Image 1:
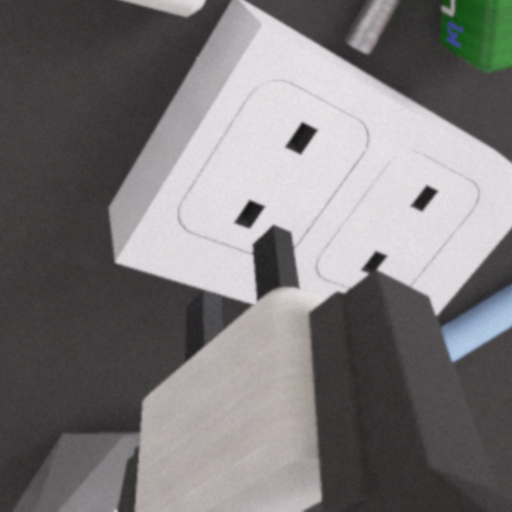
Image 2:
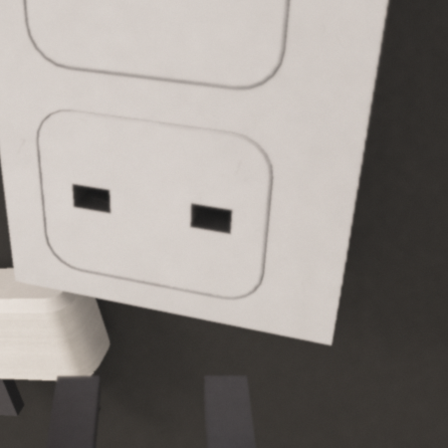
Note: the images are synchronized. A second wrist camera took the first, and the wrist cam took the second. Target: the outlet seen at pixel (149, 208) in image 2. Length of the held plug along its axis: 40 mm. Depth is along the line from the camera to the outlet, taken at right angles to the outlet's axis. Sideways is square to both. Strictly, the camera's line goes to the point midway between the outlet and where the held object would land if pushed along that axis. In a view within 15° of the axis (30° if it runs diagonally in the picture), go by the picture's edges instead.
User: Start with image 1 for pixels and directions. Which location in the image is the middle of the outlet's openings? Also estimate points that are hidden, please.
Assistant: (275, 177)
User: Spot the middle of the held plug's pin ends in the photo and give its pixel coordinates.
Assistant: (235, 269)
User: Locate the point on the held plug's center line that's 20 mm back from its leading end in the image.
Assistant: (241, 372)
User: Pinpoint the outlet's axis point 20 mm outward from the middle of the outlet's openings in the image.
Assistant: (304, 228)
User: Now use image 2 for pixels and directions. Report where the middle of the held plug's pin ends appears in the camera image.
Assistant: (152, 382)
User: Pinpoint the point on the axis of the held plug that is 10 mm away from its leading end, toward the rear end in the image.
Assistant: (151, 436)
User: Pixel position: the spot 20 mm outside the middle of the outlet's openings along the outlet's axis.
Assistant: (109, 273)
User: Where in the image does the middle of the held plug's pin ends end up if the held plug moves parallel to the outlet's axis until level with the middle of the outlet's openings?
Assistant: (198, 278)
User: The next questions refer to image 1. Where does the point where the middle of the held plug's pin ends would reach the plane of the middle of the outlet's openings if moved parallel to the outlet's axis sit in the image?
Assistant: (205, 190)
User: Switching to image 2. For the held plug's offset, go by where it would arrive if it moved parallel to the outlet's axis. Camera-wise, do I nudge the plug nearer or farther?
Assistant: nearer
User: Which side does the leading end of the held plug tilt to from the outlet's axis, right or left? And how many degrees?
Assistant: 16.8° left
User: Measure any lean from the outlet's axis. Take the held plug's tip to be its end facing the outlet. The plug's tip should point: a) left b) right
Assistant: b
